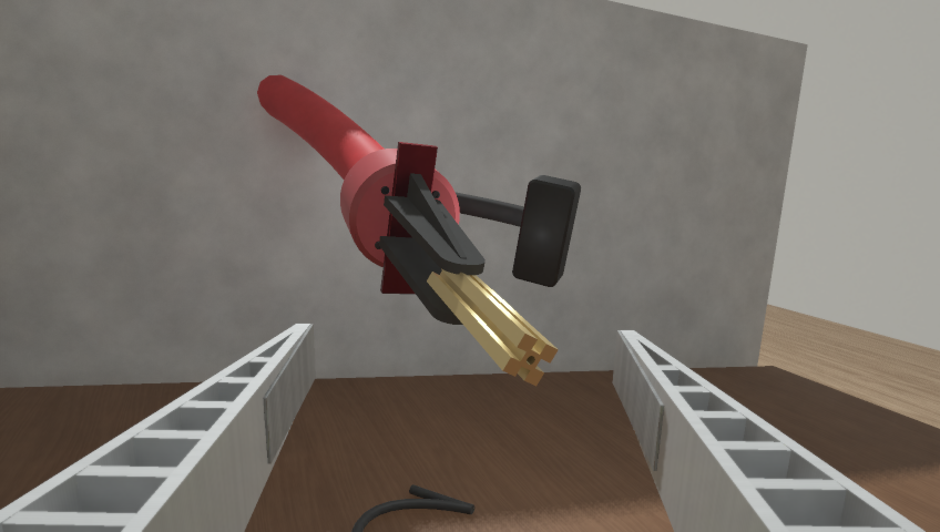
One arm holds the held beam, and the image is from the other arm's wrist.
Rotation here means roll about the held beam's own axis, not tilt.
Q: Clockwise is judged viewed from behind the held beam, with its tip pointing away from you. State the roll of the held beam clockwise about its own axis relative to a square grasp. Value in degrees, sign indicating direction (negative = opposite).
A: -23.8
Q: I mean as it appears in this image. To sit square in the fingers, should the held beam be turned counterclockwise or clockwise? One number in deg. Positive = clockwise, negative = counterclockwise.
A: -23.8
